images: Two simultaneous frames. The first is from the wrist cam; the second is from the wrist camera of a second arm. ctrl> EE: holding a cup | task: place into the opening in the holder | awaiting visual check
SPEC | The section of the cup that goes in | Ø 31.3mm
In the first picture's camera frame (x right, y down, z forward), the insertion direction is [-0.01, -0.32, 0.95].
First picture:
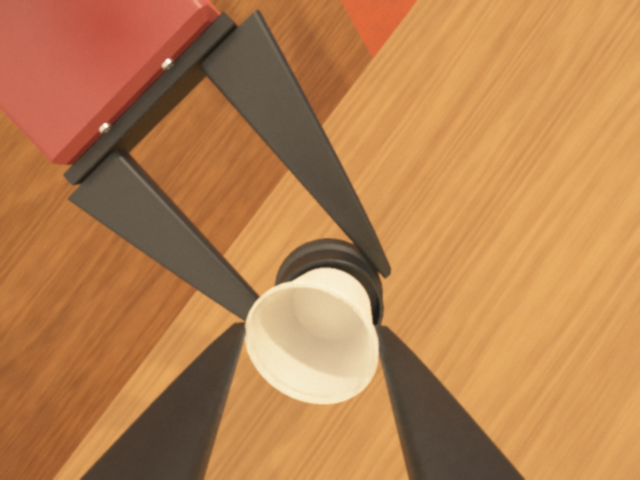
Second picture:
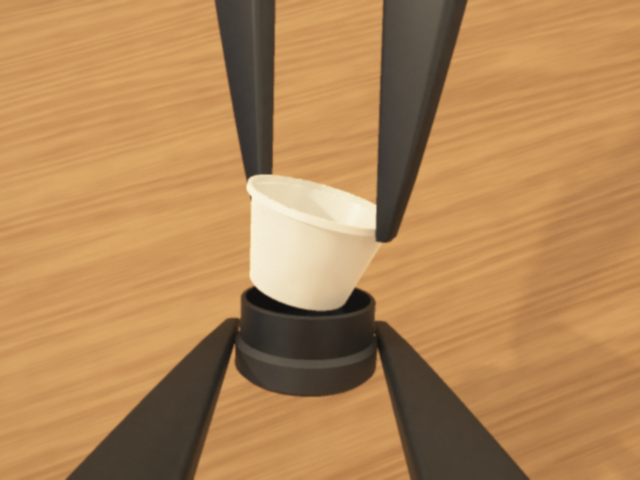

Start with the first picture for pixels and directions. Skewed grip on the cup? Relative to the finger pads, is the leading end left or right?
Right
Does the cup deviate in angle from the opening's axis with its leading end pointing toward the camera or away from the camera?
Toward
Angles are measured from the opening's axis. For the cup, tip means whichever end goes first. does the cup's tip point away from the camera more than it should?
no
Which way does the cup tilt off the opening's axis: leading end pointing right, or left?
Right
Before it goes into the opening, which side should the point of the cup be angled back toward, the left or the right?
It should be angled back toward the left.
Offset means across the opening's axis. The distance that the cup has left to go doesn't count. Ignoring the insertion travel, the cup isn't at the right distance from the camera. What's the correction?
Move it farther from the camera.
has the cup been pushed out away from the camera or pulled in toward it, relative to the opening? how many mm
pulled in toward the camera, 4.7 mm
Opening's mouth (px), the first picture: (329, 311)
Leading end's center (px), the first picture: (330, 305)
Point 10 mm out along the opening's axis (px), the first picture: (329, 323)
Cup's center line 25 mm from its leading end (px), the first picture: (312, 340)
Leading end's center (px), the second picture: (298, 285)
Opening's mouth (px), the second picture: (308, 295)
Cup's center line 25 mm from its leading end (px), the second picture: (320, 211)
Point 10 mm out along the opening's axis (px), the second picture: (309, 265)
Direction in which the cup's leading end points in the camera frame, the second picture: [-0.28, 0.92, 0.29]
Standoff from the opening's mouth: 4.4 mm
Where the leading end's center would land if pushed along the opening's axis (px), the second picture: (298, 298)
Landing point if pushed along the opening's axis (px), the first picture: (329, 300)
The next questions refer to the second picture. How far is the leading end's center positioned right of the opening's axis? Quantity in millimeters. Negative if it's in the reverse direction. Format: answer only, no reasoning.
-3.3
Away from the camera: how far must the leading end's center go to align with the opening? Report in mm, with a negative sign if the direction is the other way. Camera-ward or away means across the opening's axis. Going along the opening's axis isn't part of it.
3.3
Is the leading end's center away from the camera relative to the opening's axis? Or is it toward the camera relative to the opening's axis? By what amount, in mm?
Toward, 3.3 mm
